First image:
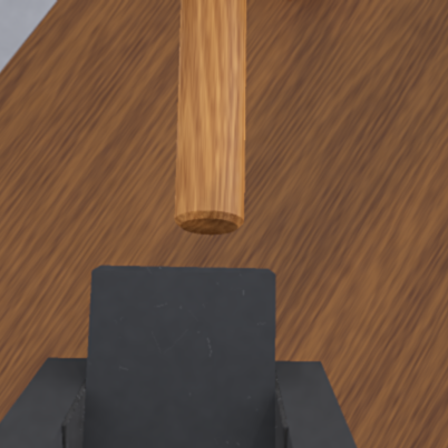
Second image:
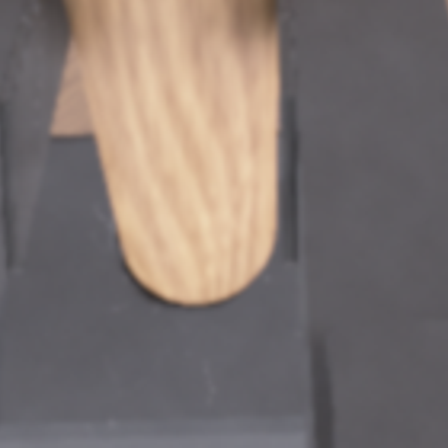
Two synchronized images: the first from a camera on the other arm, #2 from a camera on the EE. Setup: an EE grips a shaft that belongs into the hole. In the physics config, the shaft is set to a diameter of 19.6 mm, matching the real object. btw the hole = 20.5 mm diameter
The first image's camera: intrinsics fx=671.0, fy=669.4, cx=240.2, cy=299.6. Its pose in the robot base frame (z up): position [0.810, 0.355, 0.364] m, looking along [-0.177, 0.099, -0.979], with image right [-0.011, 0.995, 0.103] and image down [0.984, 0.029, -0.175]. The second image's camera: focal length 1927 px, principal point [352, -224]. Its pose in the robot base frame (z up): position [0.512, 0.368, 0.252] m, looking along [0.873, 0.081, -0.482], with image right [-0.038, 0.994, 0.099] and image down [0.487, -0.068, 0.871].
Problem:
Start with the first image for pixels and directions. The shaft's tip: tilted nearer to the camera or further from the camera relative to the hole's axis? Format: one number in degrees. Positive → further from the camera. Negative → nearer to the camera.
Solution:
0
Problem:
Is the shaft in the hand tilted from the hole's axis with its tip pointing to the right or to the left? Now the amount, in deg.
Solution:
0°
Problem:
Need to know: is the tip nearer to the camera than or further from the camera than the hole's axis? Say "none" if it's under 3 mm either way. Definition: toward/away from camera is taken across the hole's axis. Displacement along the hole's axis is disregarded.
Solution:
nearer
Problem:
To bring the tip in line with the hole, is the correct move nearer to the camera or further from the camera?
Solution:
further
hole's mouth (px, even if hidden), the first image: [202, 287]
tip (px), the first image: [209, 226]
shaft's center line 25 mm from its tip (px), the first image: [210, 143]
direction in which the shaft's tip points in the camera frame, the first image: [-0.01, 0.98, -0.18]
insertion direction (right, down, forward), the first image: [-0.01, 0.98, -0.18]
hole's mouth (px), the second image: [190, 231]
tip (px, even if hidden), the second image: [198, 229]
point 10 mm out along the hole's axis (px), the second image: [187, 209]
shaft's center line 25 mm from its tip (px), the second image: [191, 168]
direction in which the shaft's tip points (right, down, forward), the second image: [-0.04, 0.49, 0.87]
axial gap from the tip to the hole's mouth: 16.5 mm
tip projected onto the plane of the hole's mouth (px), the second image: [202, 263]
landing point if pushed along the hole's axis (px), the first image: [208, 284]
